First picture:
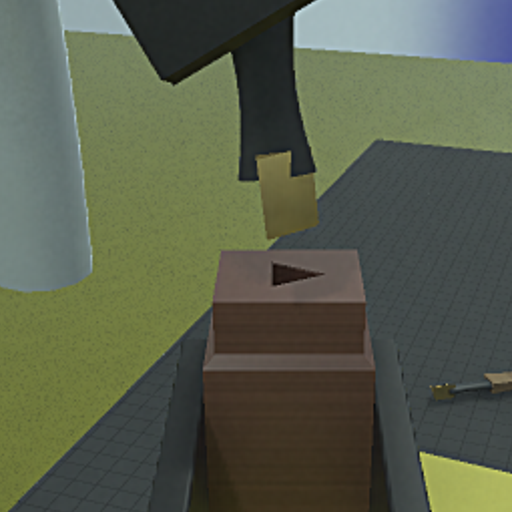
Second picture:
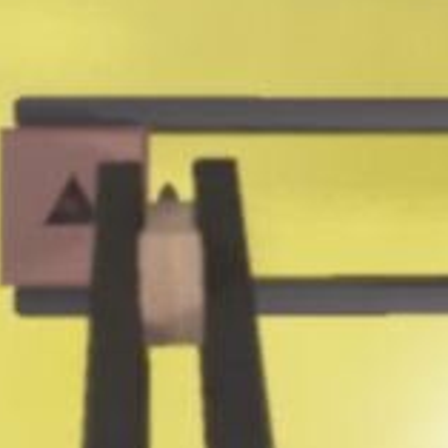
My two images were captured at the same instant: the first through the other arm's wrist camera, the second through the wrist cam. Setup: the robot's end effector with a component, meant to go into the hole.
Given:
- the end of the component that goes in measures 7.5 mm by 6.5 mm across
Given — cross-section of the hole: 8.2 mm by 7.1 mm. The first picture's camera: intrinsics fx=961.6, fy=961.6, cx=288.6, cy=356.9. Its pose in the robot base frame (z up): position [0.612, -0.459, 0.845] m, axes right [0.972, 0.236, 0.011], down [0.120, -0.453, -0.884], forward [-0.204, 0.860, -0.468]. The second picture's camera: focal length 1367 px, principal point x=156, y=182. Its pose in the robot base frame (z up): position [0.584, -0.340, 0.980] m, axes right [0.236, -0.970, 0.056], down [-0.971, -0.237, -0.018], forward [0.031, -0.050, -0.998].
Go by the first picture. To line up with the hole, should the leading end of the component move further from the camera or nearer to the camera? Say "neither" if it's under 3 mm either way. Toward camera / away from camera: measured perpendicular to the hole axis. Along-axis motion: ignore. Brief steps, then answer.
Tip at x=283, y=229, hole at x=289, y=274
Gap along the axis ≈ 11.1 mm
Pushed straight in, it lands at x=284, y=312
Its miss has a component of 37.8 px nearer to the camera
Scale that way ≈ 3.05 px/mm
Offset = 37.8 / 3.05 = 12.4 mm
=> Further
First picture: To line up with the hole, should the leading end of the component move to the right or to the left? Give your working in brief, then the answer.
Tip at x=283, y=229, hole at x=289, y=274
Gap along the axis ≈ 11.1 mm
Pushed straight in, it lands at x=284, y=312
Its miss has a component of 5.0 px to the left
Scale that way ≈ 7.51 px/mm
Offset = 5.0 / 7.51 = 0.7 mm
=> Right
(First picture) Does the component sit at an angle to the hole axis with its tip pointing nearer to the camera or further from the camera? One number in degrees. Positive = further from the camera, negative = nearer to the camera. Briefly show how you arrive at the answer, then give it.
If it were straight, the component would be seen about 70° from end-on
It's seen about 73° from end-on
Its rear end leans 73 - 70 = 3° further from the camera, so its tip points nearer to the camera
=> -3
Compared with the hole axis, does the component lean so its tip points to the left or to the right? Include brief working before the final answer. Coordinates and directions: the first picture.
Tip at x=283, y=229
20 mm back along its center line: x=263, y=60
If it were straight, that would be at x=283, y=61
The difference has a component of 19.9 px to the left
At about 8.85 px/mm, that's 19.9 / 8.85 = 2.2 mm
Its rear end leans asin(2.2 / 20) = 6° that way, so its tip points to the right
=> Right
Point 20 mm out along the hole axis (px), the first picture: x=289, y=130
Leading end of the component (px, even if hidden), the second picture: x=168, y=213
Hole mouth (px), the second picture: x=73, y=207
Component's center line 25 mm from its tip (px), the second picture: x=169, y=242
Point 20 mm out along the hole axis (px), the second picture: x=72, y=209
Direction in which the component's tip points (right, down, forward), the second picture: [0.00, -0.11, 0.99]
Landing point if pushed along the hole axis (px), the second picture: x=163, y=212
